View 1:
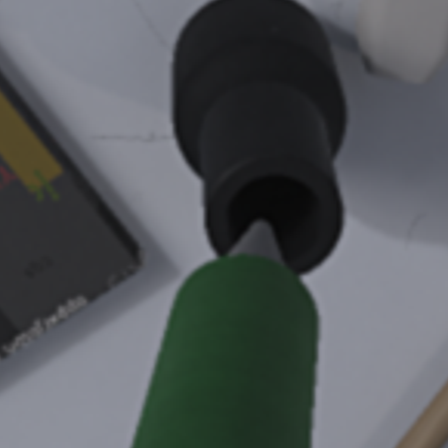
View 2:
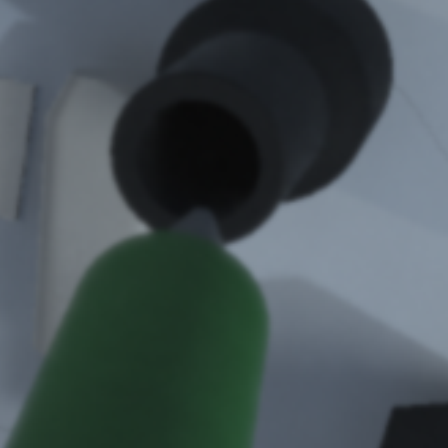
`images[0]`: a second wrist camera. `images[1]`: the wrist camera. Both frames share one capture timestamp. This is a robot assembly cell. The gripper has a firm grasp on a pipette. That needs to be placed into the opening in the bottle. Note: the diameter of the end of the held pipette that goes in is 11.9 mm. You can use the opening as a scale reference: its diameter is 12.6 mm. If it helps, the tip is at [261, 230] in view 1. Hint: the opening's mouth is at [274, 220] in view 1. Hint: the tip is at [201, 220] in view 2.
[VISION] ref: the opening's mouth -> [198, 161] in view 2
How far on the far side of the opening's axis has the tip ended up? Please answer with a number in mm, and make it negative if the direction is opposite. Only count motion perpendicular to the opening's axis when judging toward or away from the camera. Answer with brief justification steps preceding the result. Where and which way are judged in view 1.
View 1: tip at [261, 230], opening at [274, 220]
View 2: tip at [201, 220], opening at [198, 161]
Let g be the gap along the axis, d the offset away from view 1's camera, and s the offset to the right in view 1
s ≈ -1.8 mm
In view 1 it looks 1.0 mm out along the axis: 0.42 g + 0.91 d + 0.01 s = 1.0
In view 2 it looks 3.8 mm out along the axis: 0.3 g - 0.54 d + 0.79 s = 3.8
Solving: g = 10.6 mm, d = -3.8 mm
Answer: -3.8

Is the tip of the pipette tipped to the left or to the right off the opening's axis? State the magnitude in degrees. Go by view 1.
right, 6°

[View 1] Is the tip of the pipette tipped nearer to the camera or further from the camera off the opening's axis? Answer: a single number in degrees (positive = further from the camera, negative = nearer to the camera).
+5
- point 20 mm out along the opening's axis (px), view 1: [284, 291]
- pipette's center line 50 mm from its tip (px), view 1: [227, 423]
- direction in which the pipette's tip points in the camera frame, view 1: [0.10, -0.26, 0.96]
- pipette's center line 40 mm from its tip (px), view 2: [154, 381]
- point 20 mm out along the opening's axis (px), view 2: [151, 208]
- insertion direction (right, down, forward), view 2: [0.01, -0.35, 0.94]
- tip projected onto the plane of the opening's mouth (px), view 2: [223, 195]
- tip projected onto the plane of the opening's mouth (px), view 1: [257, 195]

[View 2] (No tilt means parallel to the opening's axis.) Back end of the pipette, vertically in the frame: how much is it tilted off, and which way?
4°, down

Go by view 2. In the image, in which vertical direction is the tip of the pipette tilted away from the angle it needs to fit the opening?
Up
